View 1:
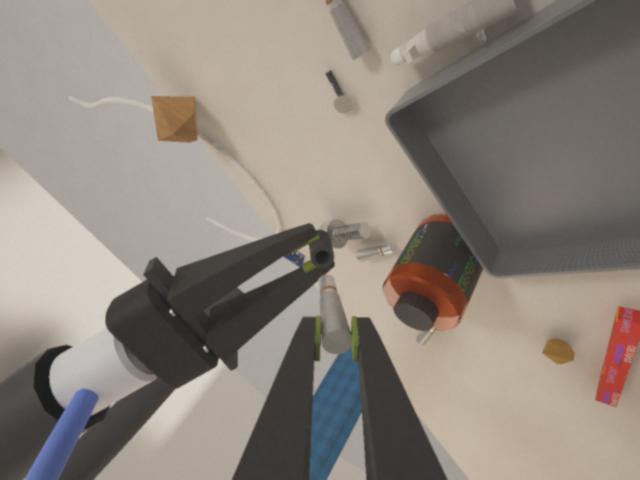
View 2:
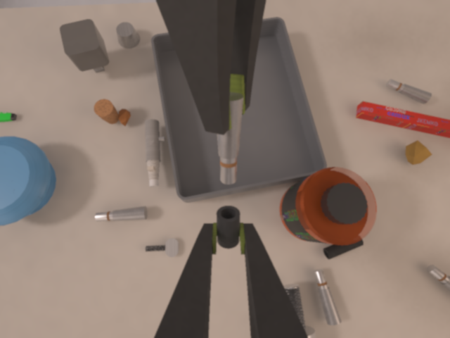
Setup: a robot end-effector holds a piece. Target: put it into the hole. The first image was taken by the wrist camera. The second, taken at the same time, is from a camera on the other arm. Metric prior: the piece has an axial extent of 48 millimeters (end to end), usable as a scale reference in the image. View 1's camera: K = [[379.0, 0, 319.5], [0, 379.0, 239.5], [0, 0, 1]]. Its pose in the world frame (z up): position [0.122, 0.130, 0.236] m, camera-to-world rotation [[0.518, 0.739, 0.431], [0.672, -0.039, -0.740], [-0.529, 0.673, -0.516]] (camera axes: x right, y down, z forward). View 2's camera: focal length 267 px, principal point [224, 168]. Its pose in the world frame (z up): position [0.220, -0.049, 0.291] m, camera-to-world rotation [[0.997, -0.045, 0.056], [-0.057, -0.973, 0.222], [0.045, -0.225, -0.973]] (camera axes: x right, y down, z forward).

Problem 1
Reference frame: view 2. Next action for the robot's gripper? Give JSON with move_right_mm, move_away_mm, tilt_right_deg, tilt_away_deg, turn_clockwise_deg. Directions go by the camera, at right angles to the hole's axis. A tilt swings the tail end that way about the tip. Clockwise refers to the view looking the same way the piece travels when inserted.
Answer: {"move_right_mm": -0.1, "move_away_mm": 0.1, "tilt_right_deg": 0, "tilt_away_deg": 0, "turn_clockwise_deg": 0}
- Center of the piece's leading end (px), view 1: [326, 280]
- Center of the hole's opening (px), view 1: [322, 257]
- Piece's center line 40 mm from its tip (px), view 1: [335, 329]
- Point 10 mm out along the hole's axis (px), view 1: [324, 266]
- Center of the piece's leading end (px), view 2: [228, 179]
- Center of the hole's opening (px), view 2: [228, 213]
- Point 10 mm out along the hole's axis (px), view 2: [228, 200]
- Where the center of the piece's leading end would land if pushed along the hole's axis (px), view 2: [228, 213]
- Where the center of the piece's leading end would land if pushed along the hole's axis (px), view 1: [322, 257]
